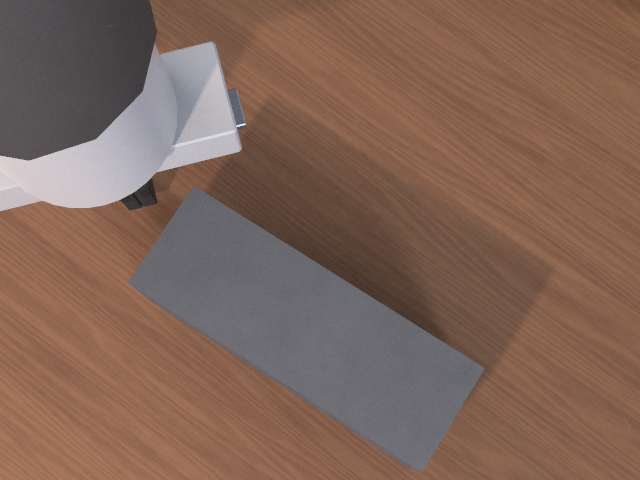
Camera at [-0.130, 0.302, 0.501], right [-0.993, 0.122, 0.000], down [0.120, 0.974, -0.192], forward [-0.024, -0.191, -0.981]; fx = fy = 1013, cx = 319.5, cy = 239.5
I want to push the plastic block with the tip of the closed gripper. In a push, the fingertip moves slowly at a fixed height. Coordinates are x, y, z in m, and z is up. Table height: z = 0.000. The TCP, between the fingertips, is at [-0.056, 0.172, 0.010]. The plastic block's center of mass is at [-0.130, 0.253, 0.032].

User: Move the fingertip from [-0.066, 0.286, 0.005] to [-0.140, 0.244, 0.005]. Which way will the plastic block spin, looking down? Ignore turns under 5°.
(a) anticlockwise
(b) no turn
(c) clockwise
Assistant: c
